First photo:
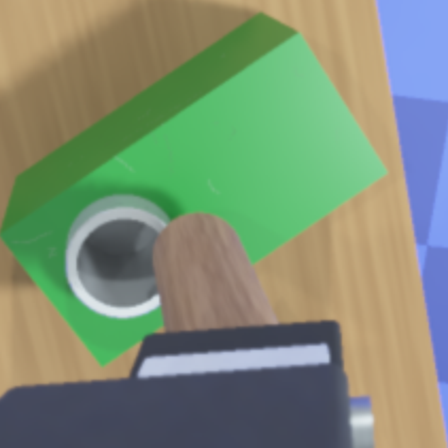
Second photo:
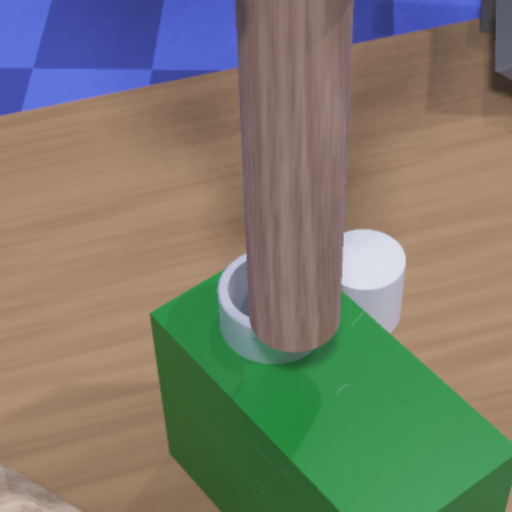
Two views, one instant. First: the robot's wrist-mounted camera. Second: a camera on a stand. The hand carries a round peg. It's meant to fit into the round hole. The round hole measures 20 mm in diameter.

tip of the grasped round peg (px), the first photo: (197, 256)
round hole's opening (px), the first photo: (124, 263)
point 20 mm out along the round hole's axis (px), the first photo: (126, 294)
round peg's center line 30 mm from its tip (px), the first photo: (213, 304)
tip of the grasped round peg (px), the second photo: (294, 316)
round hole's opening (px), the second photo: (273, 287)
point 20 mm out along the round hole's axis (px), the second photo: (271, 223)
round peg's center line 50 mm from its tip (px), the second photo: (294, 133)
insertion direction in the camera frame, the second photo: [0.04, 0.65, 0.76]
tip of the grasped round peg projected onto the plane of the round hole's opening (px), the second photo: (294, 339)
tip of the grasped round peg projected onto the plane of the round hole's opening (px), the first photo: (194, 246)

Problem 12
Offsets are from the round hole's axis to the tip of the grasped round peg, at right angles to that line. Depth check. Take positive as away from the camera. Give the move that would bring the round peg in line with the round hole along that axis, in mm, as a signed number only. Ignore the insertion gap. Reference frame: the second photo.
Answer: +15

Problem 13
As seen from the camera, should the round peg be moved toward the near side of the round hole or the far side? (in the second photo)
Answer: far
